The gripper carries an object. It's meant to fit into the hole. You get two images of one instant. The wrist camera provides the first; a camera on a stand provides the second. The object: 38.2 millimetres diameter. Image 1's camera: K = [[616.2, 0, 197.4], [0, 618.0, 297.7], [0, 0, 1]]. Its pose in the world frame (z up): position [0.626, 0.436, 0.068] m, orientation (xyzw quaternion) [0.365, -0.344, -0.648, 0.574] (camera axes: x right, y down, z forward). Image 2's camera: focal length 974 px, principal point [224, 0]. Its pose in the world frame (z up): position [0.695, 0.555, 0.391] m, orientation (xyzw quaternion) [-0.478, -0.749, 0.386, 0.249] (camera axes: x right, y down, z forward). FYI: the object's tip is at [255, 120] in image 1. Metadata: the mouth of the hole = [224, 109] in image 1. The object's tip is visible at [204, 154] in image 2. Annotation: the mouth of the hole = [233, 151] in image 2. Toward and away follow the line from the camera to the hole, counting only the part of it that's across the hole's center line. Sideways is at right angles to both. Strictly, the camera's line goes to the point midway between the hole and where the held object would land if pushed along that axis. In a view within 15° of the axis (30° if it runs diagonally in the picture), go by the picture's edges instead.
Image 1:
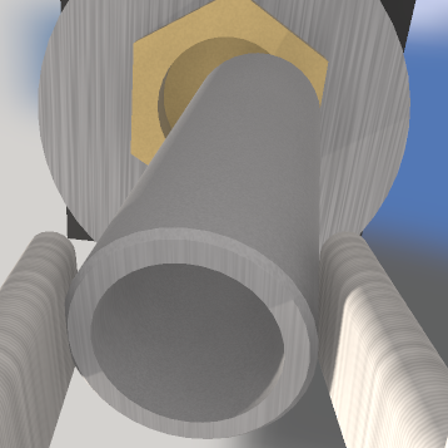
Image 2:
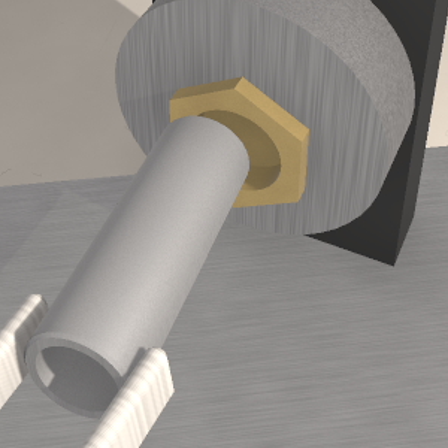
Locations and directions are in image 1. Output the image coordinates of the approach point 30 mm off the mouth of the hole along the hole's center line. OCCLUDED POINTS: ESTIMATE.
[220, 135]
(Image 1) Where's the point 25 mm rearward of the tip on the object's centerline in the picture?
[247, 148]
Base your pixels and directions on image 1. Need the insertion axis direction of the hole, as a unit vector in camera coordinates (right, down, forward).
[0.08, -0.49, 0.87]
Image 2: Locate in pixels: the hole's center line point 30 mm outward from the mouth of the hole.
[201, 201]
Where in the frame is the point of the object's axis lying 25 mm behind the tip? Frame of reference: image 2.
[181, 194]
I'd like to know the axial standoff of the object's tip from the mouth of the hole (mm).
7.3
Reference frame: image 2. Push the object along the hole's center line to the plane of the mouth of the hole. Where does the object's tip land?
[212, 143]
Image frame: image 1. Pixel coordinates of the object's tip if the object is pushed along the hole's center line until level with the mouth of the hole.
[255, 114]
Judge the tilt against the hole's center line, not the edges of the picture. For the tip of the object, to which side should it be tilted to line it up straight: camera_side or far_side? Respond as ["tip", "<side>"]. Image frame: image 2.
["tip", "camera_side"]
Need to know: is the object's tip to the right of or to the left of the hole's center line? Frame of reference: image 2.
left
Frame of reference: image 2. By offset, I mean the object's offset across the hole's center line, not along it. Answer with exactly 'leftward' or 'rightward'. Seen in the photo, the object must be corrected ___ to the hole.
rightward
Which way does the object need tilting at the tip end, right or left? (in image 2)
Right
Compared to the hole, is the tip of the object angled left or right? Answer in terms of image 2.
Left.
